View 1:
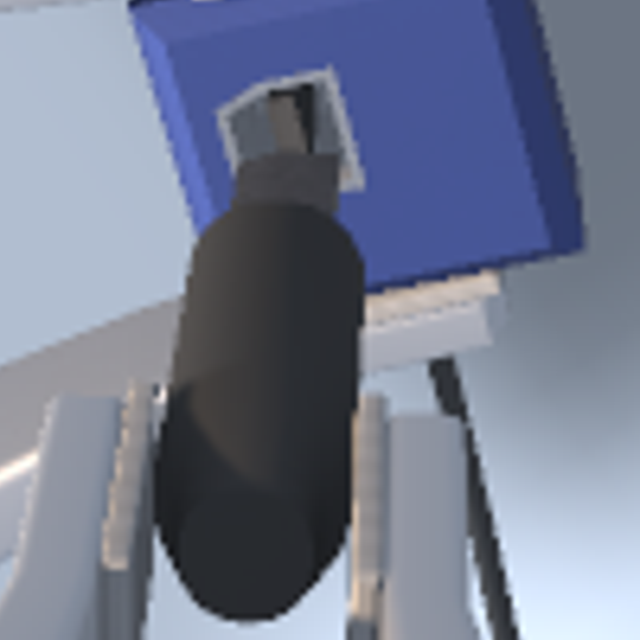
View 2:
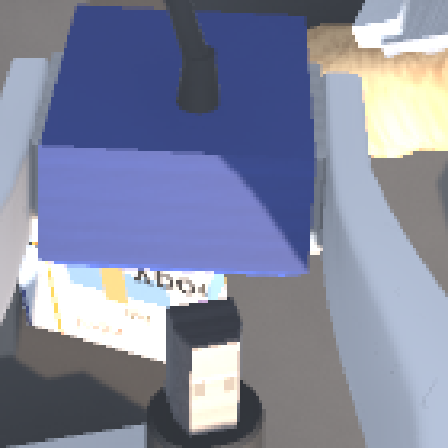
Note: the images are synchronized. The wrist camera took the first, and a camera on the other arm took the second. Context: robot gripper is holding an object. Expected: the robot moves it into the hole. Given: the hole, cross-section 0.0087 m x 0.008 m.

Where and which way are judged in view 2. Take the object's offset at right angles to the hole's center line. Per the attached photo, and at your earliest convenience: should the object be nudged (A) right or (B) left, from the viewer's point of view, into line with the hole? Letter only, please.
B
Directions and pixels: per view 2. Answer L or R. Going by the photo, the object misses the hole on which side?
R
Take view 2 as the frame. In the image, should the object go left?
Yes
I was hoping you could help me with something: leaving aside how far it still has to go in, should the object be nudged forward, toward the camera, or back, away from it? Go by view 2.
forward
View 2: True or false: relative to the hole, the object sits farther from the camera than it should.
True
